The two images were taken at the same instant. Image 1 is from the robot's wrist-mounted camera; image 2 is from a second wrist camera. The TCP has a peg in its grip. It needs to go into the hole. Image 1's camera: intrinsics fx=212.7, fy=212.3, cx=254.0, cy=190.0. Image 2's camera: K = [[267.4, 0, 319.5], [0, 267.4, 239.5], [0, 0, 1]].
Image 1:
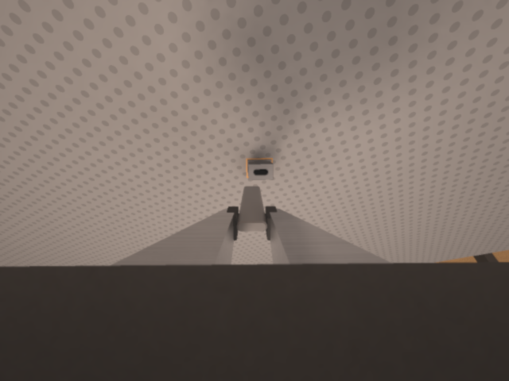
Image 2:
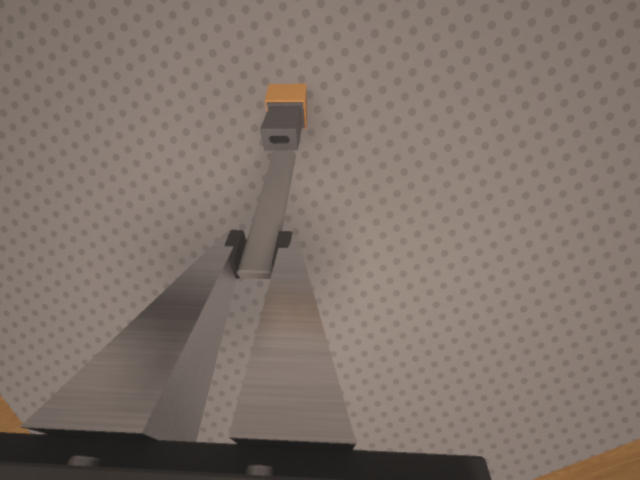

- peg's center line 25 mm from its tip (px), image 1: (251,195)
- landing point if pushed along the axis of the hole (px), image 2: (290,126)
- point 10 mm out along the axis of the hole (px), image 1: (261,173)
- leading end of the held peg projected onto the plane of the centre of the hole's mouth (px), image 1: (251,181)
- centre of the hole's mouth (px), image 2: (279,140)
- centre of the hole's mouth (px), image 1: (260,172)

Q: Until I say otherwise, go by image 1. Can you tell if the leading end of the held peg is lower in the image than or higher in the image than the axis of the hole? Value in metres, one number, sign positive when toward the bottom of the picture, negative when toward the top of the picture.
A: 0.0105

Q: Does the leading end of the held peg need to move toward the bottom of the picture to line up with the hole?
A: no
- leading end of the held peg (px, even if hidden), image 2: (284,154)
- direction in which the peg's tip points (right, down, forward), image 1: [-0.01, -0.21, 0.98]
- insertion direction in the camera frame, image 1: [-0.01, -0.21, 0.98]
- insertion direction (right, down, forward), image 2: [0.04, -0.74, 0.67]
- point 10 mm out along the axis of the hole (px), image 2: (277,147)
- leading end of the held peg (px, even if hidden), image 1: (251,188)

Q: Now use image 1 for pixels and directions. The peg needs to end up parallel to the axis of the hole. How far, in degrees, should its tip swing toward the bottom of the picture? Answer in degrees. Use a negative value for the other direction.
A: 0.0
